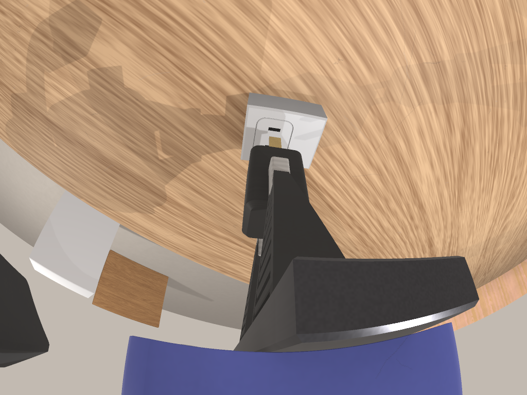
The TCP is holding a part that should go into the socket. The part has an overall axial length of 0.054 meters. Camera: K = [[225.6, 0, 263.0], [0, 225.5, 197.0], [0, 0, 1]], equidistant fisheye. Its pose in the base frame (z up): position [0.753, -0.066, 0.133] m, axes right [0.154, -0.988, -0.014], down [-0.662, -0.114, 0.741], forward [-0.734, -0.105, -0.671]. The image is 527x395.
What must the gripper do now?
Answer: It's lined up and straight, so slide it straight in.

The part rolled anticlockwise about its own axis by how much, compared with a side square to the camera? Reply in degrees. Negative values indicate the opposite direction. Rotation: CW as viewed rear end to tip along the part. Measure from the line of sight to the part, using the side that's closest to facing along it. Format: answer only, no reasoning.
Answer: -12

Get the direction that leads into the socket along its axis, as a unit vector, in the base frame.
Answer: [0.00, 0.00, -1.00]

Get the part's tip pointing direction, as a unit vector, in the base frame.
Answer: [0.00, 0.00, -1.00]
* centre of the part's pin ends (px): (272, 147)
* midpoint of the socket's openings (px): (272, 138)
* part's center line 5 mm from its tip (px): (272, 152)
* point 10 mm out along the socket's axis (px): (272, 148)
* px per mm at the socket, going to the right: 1.7
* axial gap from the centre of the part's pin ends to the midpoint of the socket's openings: 9 mm
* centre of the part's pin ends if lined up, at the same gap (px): (272, 147)
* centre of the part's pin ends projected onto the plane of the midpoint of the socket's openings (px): (272, 138)
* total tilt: 0°
